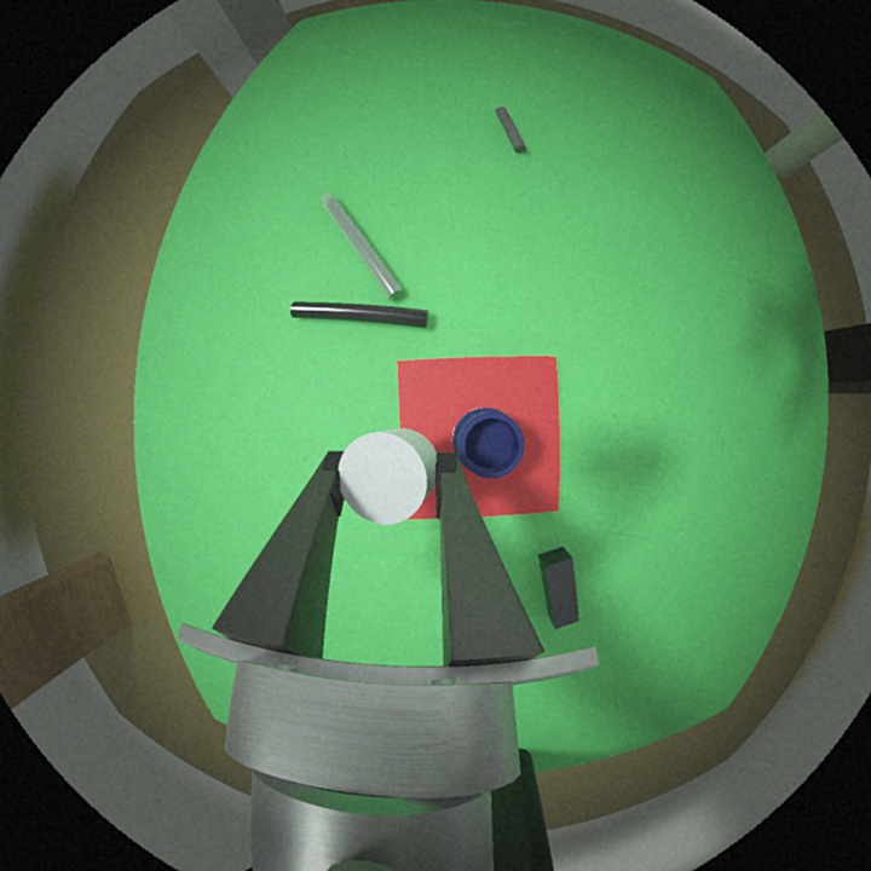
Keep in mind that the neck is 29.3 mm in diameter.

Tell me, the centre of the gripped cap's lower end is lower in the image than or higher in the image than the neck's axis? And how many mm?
Lower, 9.0 mm

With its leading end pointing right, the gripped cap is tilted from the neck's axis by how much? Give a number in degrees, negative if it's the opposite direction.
7

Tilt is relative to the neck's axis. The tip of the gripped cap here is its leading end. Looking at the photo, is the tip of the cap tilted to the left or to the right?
To the right.
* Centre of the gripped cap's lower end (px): (401,466)
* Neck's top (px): (492,445)
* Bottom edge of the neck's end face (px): (491,477)
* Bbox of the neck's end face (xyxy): [460, 413, 523, 477]
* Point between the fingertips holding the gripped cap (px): (391,463)
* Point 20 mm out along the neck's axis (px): (499,451)
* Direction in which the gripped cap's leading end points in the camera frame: [0.17, -0.07, 0.98]

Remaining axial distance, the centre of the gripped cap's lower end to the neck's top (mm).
Unclear from nearly end-on: probably 0 to 12 mm. A side view would settle it.
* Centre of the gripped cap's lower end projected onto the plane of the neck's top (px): (402,465)
